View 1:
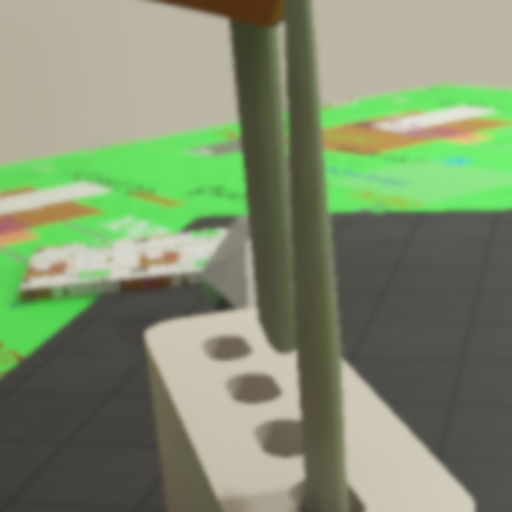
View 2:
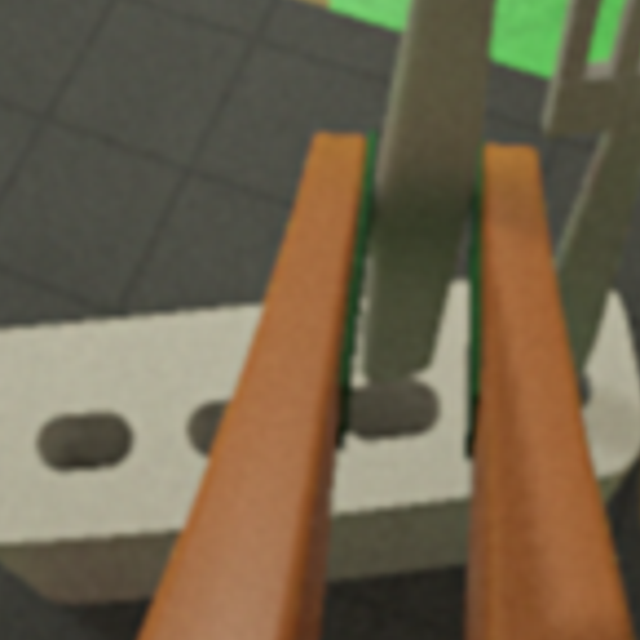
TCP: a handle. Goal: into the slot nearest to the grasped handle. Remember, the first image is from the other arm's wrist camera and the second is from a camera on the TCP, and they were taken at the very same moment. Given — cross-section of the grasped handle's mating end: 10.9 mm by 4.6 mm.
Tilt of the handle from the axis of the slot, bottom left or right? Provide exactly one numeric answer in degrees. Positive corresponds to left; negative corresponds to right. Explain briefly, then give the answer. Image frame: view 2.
Bottom at (395, 372)
50 mm back along its center line: (418, 223)
If it were straight, that would be at (399, 216)
The difference has a component of 19.0 px right
At about 9.1 px/mm, that's 19.0 / 9.1 = 2.1 mm
Its top leans asin(2.1 / 50) = 2° that way, so its bottom points left
Answer: 2
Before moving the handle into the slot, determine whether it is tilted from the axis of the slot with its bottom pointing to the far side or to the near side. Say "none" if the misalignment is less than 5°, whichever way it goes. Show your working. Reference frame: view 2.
Bottom at (395, 372)
50 mm back along its center line: (418, 223)
If it were straight, that would be at (399, 216)
The difference has a component of 6.4 px to the near side
At about 8.19 px/mm, that's 6.4 / 8.19 = 0.8 mm
Its top leans asin(0.8 / 50) = 1° that way, so its bottom points to the far side
Answer: none
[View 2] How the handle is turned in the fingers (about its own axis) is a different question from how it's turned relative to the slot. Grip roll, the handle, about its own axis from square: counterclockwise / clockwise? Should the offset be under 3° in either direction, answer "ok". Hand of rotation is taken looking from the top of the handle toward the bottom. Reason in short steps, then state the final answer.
Across its bottom, its midline runs from (373, 377) to (416, 367)
Square in the fingers, that would run from (372, 370) to (417, 373)
So it's rolled about 19° counterclockwise
Answer: Counterclockwise
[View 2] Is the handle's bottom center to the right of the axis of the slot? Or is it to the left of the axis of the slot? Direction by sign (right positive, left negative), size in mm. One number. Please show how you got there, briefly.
Bottom at (395, 372), slot at (390, 409)
Gap along the axis ≈ 16.4 mm
Pushed straight in, it lands at (393, 407)
Its miss has a component of 2.9 px right
Scale that way ≈ 6.42 px/mm
Offset = 2.9 / 6.42 = 0.5 mm
Answer: 0.5
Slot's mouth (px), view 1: (285, 437)
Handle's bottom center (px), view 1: (281, 347)
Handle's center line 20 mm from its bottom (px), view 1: (270, 227)
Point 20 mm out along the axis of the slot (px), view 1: (277, 325)
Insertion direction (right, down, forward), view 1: [0.08, 0.90, 0.42]
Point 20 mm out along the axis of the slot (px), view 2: (392, 365)
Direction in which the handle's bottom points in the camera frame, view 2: [-0.06, 0.51, 0.86]
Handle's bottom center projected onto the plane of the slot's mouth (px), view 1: (287, 438)
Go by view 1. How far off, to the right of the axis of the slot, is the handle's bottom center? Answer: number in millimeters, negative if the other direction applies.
0.4
